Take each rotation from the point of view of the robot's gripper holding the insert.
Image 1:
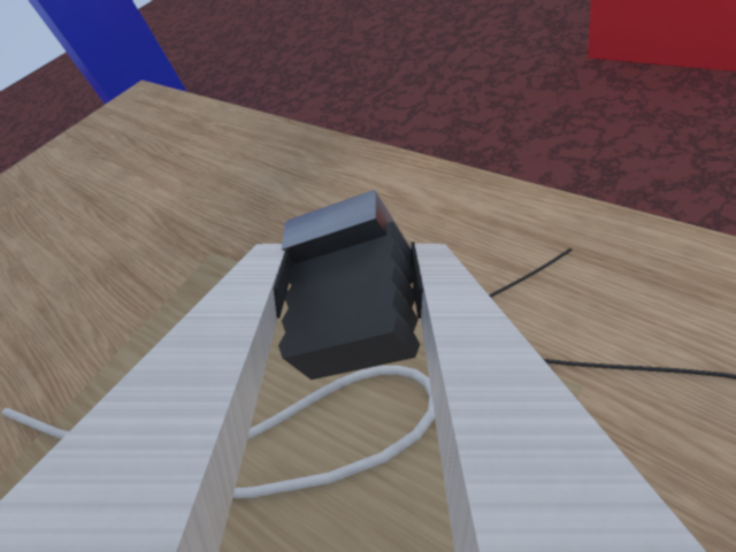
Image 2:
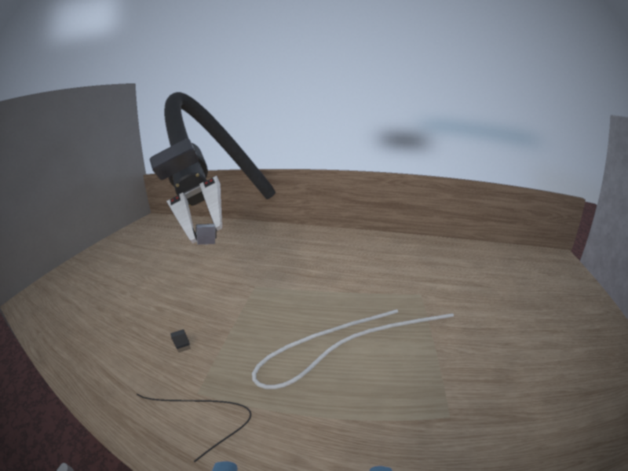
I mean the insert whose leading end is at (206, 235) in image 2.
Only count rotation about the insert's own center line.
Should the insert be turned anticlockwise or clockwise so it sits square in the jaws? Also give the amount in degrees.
Clockwise, 25.7 degrees
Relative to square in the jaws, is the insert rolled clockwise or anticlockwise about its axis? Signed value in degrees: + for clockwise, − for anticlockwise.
-25.7
